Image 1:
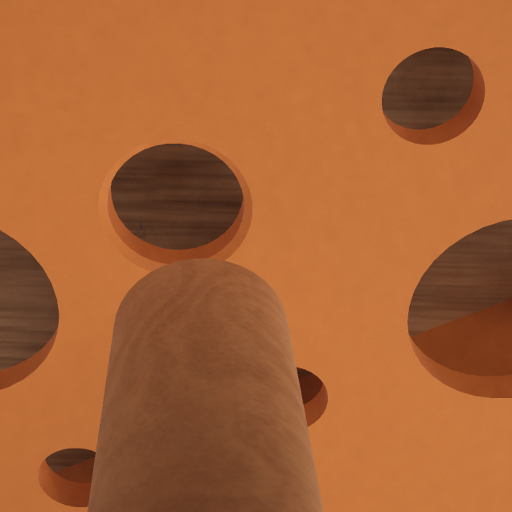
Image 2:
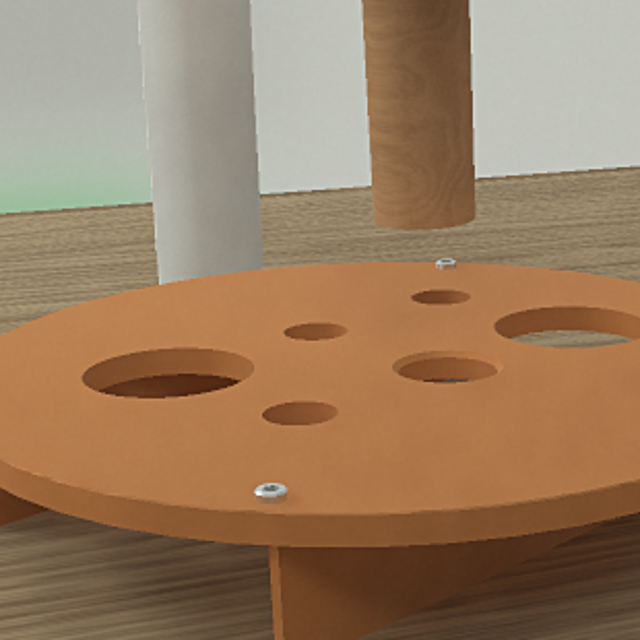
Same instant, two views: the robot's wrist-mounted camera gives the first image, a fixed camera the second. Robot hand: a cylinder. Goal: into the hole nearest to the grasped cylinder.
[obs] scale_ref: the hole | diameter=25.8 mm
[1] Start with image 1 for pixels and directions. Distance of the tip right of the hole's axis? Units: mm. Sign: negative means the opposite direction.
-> 5

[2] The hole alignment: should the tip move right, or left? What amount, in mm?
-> Left, 5 mm

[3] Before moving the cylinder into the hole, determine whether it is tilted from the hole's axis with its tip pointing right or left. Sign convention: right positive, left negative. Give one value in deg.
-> -2

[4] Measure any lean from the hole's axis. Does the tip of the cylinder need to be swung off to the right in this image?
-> Yes.

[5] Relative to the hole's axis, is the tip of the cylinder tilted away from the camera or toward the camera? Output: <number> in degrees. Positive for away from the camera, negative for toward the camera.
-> 1

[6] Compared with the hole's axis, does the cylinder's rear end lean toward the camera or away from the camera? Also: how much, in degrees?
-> Toward, 1°
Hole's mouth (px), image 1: (175, 210)
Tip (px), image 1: (201, 334)
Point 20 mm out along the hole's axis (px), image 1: (170, 265)
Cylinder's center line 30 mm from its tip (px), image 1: (204, 486)
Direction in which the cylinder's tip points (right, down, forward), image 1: [-0.04, -0.44, 0.90]
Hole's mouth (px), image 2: (447, 366)
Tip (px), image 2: (424, 217)
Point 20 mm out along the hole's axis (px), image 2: (446, 290)
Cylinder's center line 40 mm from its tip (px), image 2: (417, 51)
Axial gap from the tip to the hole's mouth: 39 mm
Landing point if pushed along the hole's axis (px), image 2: (427, 368)
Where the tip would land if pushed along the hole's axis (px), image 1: (204, 210)
